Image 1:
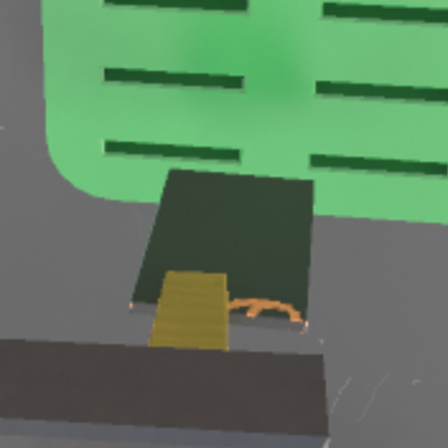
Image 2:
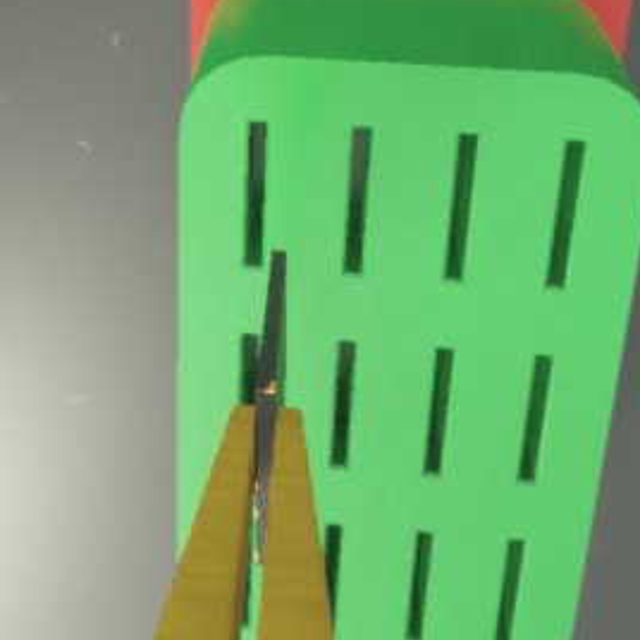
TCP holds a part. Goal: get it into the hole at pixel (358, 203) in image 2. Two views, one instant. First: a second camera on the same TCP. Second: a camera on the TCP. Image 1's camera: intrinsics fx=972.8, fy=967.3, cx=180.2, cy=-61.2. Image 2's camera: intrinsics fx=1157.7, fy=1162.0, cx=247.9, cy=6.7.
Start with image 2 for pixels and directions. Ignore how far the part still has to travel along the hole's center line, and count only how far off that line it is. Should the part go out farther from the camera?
No

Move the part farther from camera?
No

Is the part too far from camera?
Yes

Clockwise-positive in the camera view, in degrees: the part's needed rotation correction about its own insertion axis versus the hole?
2.0°

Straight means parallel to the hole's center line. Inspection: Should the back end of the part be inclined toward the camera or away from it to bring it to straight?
The back end should be inclined 4.5° away from the camera.

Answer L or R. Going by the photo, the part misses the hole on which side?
L

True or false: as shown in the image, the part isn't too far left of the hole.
False
